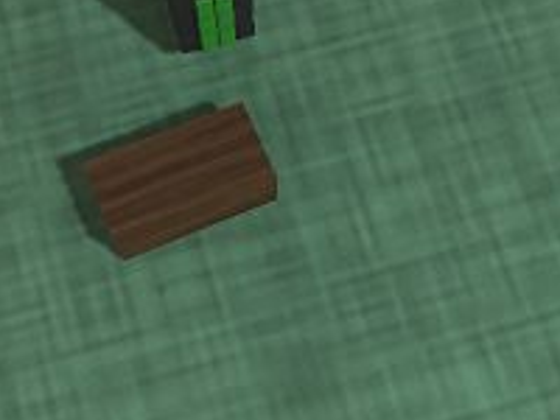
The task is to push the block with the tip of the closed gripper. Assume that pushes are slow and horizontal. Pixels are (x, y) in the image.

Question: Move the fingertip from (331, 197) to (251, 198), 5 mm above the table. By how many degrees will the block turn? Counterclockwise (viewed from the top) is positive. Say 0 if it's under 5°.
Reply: 0
